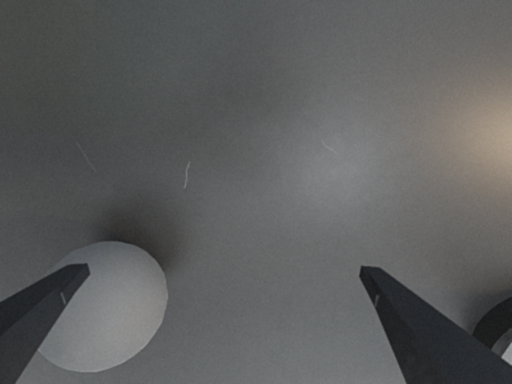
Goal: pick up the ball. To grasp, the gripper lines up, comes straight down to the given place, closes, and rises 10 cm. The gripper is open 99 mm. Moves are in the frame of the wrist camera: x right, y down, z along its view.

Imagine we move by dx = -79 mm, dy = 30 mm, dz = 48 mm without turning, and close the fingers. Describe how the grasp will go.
It's held firmly, and lifts cleanly.

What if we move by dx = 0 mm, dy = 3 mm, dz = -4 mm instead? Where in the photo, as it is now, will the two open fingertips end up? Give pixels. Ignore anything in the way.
(82, 278) and (363, 281)

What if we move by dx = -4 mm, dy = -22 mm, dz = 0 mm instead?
(77, 209) and (348, 212)

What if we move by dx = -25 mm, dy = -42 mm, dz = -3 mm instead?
(14, 153) and (292, 156)

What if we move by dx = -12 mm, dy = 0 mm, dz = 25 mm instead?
(96, 252) and (312, 254)

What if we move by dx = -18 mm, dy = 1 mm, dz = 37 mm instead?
(99, 250) and (296, 252)

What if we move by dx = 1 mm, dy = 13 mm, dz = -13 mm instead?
(67, 321) and (378, 323)
